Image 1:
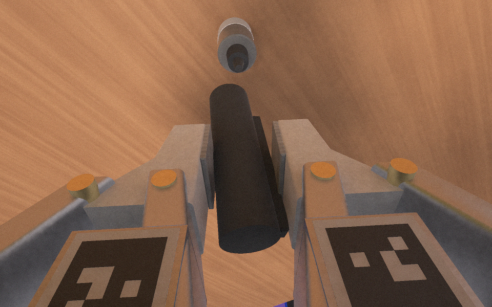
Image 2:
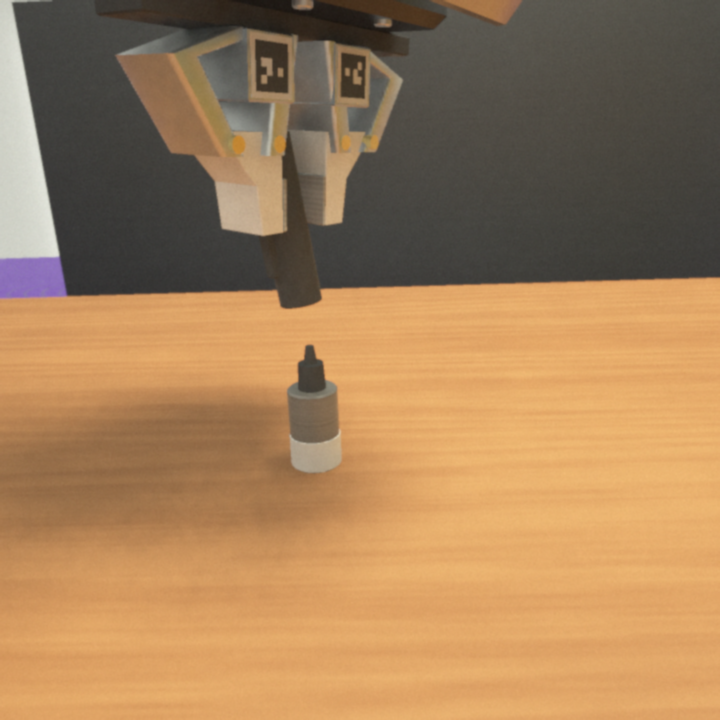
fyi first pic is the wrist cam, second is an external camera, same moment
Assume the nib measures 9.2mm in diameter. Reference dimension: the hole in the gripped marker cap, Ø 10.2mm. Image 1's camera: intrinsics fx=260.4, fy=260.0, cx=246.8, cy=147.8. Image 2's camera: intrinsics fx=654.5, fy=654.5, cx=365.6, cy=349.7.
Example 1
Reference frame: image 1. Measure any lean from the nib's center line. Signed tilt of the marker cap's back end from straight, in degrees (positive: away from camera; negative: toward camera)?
+7°

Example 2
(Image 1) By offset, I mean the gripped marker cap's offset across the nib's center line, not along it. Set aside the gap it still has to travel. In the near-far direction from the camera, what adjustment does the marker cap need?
Move it nearer the camera.

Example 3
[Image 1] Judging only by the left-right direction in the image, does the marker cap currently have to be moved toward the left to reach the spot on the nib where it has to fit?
No

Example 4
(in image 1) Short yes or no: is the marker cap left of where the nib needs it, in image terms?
Yes

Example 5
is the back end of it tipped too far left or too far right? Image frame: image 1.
right

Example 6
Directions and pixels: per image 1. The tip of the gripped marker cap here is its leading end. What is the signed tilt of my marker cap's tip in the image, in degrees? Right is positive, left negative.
-3°

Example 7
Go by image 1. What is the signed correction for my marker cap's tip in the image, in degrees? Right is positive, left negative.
3°
